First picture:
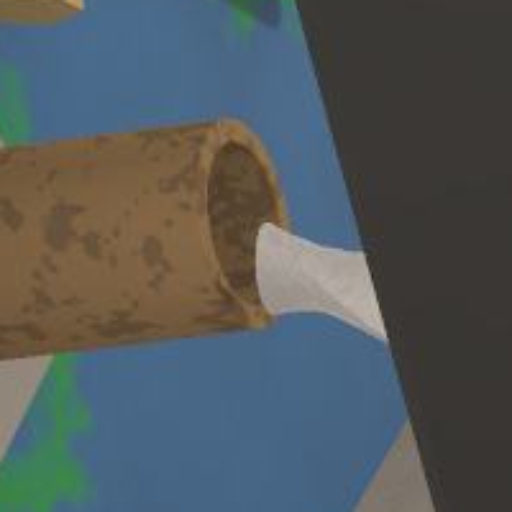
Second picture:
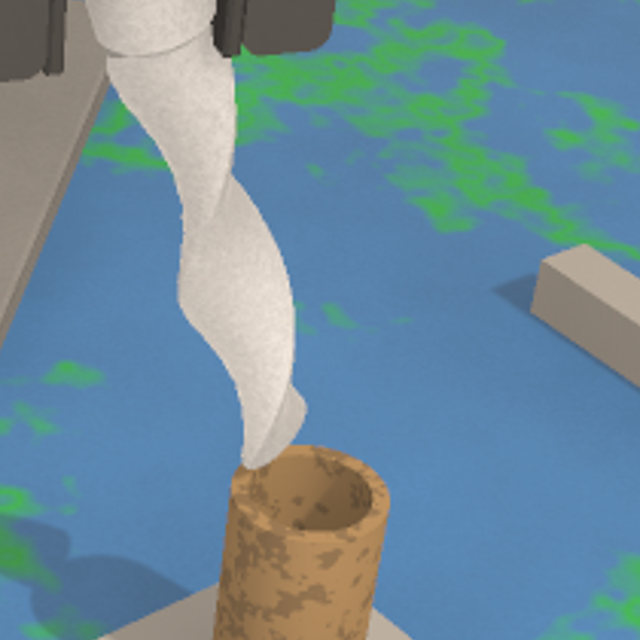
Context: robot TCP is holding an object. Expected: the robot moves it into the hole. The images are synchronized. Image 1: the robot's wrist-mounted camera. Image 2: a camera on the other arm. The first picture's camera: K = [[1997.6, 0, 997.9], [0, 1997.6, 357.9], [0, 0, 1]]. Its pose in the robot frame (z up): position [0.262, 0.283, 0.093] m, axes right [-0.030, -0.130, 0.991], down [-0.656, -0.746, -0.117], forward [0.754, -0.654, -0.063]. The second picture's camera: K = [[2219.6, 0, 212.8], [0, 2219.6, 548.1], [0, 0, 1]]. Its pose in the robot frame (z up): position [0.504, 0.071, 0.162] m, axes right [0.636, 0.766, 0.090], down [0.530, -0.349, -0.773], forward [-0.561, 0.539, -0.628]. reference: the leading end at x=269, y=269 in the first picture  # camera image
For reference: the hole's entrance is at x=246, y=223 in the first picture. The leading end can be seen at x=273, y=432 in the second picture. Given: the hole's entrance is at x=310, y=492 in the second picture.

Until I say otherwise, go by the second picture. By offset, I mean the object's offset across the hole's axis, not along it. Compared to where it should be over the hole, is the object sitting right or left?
left
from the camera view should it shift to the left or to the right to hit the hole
to the right
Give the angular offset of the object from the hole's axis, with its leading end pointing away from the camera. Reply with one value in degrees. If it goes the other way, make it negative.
11
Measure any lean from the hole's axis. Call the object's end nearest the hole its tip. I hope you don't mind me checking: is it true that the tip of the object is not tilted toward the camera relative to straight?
Yes
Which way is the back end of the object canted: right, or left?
It's canted left.
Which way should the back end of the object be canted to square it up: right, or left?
It should be canted right.
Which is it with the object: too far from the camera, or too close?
Too far from the camera, 4 mm.
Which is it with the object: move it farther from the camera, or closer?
Move it closer to the camera, 4 mm.
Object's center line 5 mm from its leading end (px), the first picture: x=339, y=282
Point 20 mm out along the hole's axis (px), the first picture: x=505, y=191
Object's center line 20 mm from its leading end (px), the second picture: x=231, y=283
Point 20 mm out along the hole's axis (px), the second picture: x=335, y=324
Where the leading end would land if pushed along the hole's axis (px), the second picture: x=270, y=460
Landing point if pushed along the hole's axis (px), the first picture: x=223, y=274
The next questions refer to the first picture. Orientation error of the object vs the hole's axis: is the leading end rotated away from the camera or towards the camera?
Towards
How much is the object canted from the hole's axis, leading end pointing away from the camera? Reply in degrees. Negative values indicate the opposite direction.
-7
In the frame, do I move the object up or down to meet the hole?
up
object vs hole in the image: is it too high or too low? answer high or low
low
